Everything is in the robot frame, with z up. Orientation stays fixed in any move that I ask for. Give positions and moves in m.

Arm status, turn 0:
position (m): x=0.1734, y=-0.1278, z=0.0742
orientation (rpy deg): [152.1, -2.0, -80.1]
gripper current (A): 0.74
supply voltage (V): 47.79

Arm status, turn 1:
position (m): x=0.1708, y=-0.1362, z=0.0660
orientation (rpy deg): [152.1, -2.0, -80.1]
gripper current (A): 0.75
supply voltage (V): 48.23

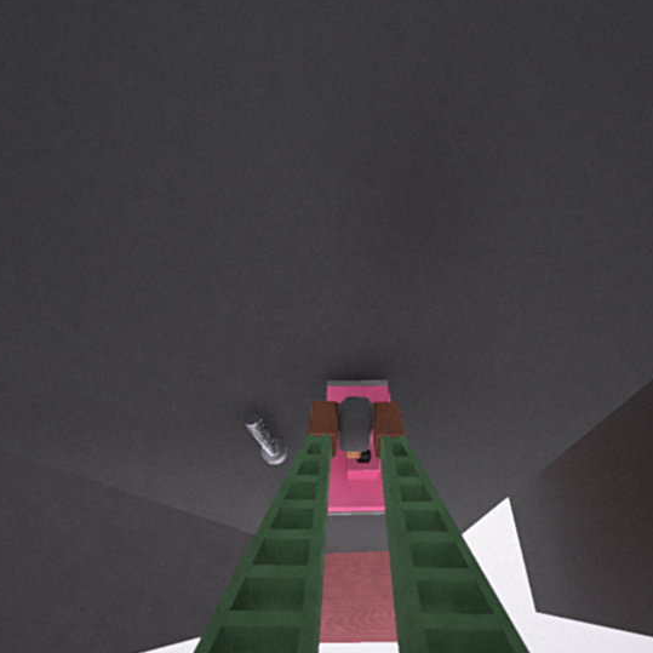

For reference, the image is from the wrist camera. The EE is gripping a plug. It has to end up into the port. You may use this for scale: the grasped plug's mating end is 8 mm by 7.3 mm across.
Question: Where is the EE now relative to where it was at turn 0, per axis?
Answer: x=-0.0026, y=-0.0084, z=-0.0082

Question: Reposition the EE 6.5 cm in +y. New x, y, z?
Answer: x=0.1708, y=-0.0712, z=0.0660
